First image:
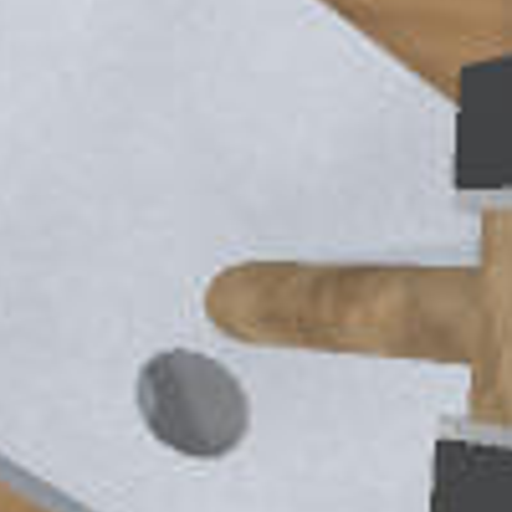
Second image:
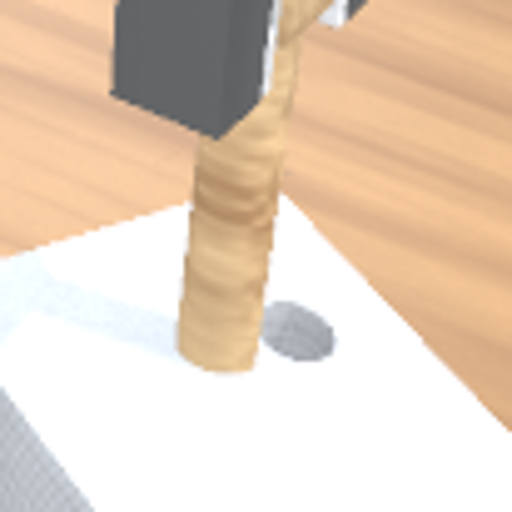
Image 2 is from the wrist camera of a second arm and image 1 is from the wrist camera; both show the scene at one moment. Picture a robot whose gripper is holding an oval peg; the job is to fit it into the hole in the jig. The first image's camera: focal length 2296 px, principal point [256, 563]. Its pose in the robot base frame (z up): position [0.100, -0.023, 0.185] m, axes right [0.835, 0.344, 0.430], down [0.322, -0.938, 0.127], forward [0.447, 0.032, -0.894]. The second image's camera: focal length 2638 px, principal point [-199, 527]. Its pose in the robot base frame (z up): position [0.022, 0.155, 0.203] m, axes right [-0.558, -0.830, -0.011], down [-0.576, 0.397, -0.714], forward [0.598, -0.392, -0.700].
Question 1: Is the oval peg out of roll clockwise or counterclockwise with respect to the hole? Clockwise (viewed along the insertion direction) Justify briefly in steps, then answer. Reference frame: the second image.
Across its tip, its midline runs from [179, 334] to [252, 368]
Matched to the hole, that would run from [193, 326] to [237, 377]
So it's rolled about 28° counterclockwise
=> counterclockwise
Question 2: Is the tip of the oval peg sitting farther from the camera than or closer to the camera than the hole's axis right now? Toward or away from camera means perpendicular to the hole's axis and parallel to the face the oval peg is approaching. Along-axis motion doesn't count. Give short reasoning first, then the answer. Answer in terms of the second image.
The second image: tip at [215, 351], hole at [294, 330]
The first image: tip at [257, 303], hole at [194, 403]
Let g be the gap along the axis, d the offset away from the second image's camera, and s the offset to the right in the second image
s ≈ -7.9 mm
In the second image it looks -3.3 mm out along the axis: 0.77 g + 0.64 d + 0.01 s = -3.3
In the first image it looks -8.6 mm across the axis (down is positive): 0.85 d + 0.52 s = -8.6
Solving: g = 0.2 mm, d = -5.3 mm
=> closer
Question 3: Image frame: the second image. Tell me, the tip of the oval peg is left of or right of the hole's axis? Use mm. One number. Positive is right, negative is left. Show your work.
Tip at [215, 351], hole at [294, 330]
Gap along the axis ≈ 0.2 mm
Pushed straight in, it lands at [215, 352]
Its miss has a component of 75.3 px left
Scale that way ≈ 9.56 px/mm
Offset = 75.3 / 9.56 = 7.9 mm
=> -7.9
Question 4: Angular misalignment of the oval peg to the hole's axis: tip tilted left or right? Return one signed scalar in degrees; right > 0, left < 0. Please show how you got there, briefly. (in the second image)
Tip at [215, 351]
20 mm back along its center line: [235, 198]
If it were straight, that would be at [235, 198]
The difference has a component of 0.0 px right
At about 10.09 px/mm, that's 0.0 / 10.09 = 0.0 mm
Its back end leans asin(0.0 / 20) = 0° that way
=> 0
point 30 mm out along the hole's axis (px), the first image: [376, 433]
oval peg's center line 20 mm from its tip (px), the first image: [378, 310]
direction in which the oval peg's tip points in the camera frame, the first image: [-0.43, -0.13, 0.89]
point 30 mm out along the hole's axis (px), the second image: [330, 94]
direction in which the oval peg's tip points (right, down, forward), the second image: [0.01, 0.71, 0.70]
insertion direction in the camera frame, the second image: [0.01, 0.71, 0.70]
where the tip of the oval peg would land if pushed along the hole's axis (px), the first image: [256, 303]
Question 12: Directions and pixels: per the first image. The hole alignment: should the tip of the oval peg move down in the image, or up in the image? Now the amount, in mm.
8.4 mm down
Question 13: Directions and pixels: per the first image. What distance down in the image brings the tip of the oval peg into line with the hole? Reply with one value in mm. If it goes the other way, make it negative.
8.4
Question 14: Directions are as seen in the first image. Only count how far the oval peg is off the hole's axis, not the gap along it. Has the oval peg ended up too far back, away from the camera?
Yes
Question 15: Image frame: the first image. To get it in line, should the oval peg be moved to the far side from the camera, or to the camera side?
To the camera side, 4.4 mm.
